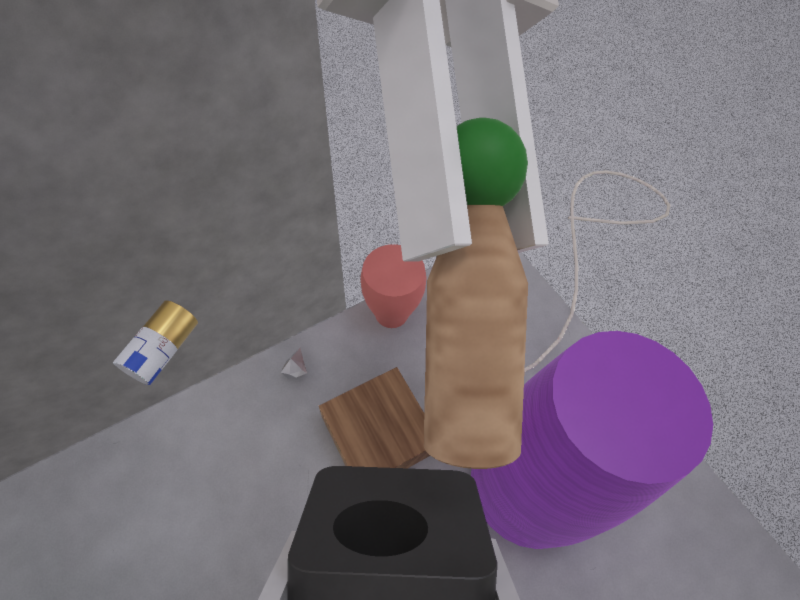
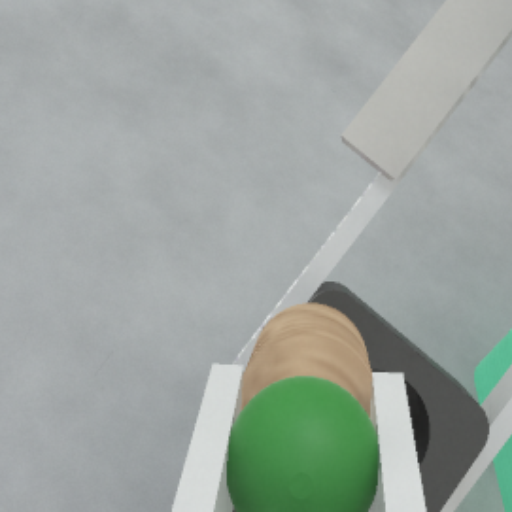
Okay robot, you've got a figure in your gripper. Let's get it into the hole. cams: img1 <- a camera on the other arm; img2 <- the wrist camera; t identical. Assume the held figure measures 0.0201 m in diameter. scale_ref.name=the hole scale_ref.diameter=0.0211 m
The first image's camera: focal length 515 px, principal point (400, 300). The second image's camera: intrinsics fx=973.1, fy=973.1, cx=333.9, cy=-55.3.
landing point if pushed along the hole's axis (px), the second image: (310, 348)
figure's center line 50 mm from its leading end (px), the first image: (479, 206)
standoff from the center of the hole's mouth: 20.5 mm
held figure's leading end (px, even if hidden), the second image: (309, 363)
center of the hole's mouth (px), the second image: (374, 429)
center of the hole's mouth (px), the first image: (380, 525)
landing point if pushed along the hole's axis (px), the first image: (466, 539)
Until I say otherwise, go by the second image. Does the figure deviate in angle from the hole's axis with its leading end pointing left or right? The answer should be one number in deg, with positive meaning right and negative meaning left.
0
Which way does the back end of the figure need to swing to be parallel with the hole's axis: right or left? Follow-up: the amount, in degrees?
0°
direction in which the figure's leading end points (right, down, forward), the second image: [-0.01, 0.22, 0.97]
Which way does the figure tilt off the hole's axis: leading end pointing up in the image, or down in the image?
up
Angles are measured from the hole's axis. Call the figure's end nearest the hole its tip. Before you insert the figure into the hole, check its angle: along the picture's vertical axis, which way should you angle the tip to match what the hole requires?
Down
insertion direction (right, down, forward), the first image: [-0.04, 0.99, 0.15]
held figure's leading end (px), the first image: (471, 448)
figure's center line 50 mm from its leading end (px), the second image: (304, 442)
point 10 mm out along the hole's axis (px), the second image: (377, 441)
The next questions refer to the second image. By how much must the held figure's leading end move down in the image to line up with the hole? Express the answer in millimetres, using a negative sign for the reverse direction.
14.3
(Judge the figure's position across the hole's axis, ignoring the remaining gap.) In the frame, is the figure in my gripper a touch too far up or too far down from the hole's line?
up
